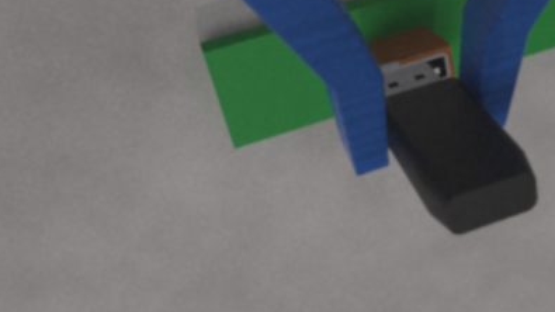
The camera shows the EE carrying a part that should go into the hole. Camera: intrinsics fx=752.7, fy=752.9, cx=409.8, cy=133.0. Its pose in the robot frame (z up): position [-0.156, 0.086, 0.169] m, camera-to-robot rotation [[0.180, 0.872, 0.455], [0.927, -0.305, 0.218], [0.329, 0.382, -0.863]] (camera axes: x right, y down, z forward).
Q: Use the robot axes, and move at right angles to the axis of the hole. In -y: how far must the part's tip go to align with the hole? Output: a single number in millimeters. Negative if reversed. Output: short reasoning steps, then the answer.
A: Move right ≈ 9.0 mm, along [0.19, 0.98, 0.00]
Move down in the image ≈ 4.3 mm, along [0.98, -0.19, 0.00]
y: 9.0 × 0.98 + 4.3 × -0.19 = 8.0 mm
=> -8.0
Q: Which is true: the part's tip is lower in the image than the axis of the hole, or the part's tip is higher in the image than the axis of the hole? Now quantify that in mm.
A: 4.3 mm higher
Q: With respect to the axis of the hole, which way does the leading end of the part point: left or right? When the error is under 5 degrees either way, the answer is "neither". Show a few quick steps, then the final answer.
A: Leading end at [399, 78]
30 mm back along its center line: [456, 154]
If it were straight, that would be at [457, 138]
The difference has a component of 1.0 px left
At about 5.78 px/mm, that's 1.0 / 5.78 = 0.2 mm
Its tail end leans asin(0.2 / 30) = 0° that way
=> neither
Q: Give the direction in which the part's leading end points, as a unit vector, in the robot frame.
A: [-0.10, 0.02, -1.00]
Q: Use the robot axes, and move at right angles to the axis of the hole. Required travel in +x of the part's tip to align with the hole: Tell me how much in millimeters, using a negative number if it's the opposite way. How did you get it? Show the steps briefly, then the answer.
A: Move right ≈ 9.0 mm, along [0.19, 0.98, 0.00]
Move down in the image ≈ 4.3 mm, along [0.98, -0.19, 0.00]
x: 9.0 × 0.19 + 4.3 × 0.98 = 5.9 mm
=> +5.9
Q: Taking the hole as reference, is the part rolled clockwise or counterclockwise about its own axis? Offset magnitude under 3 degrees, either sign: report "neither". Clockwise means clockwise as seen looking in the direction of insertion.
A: neither
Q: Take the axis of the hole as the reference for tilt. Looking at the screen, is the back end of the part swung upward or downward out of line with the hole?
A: downward
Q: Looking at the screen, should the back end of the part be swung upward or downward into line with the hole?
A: upward
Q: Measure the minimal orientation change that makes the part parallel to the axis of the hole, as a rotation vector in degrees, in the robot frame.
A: [-1, -5, 0]
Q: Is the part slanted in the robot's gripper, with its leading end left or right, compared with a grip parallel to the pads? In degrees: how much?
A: 1 degree right
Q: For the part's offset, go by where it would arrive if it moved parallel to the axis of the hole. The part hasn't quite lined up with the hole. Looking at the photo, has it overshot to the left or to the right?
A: It has overshot to the left.
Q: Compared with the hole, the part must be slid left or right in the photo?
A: Right
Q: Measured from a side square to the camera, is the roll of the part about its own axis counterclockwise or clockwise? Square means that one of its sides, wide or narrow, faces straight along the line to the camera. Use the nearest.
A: clockwise
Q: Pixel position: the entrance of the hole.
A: [419, 74]
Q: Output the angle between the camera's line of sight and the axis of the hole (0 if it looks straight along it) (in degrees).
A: 28
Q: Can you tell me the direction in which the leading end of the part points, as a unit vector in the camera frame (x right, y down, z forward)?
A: [-0.32, -0.47, 0.82]
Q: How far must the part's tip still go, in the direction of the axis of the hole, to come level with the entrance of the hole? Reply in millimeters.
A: 12.9 mm
